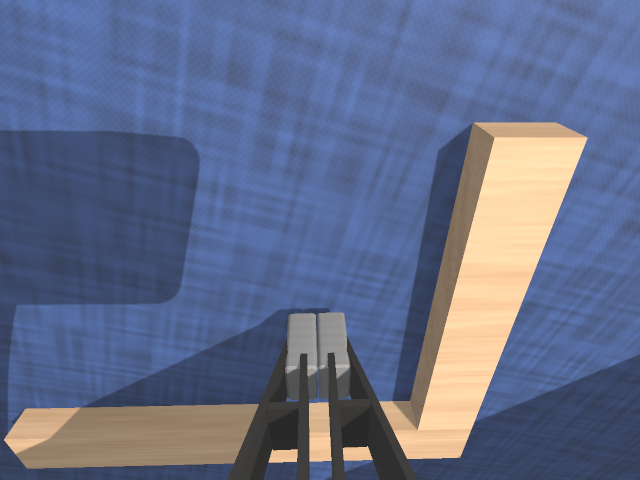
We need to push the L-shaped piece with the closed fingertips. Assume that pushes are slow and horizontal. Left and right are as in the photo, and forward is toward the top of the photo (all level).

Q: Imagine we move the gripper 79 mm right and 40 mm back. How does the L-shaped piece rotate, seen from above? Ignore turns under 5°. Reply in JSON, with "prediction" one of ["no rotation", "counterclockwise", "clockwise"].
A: {"prediction": "clockwise"}

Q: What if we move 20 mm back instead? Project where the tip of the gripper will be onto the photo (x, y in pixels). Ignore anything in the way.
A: [317, 375]
